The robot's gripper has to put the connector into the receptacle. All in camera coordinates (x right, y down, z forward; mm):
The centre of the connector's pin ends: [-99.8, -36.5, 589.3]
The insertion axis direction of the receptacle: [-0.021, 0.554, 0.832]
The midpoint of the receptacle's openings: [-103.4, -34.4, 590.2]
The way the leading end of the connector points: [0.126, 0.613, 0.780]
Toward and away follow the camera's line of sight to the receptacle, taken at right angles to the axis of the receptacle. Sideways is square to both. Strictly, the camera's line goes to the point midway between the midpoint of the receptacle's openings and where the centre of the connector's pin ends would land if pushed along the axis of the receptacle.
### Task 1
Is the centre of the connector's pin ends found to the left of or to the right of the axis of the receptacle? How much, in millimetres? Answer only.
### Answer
Right, 3.7 mm
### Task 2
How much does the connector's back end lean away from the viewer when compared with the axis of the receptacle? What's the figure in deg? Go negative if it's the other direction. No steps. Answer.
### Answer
+6
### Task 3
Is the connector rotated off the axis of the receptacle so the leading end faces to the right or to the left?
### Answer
Right
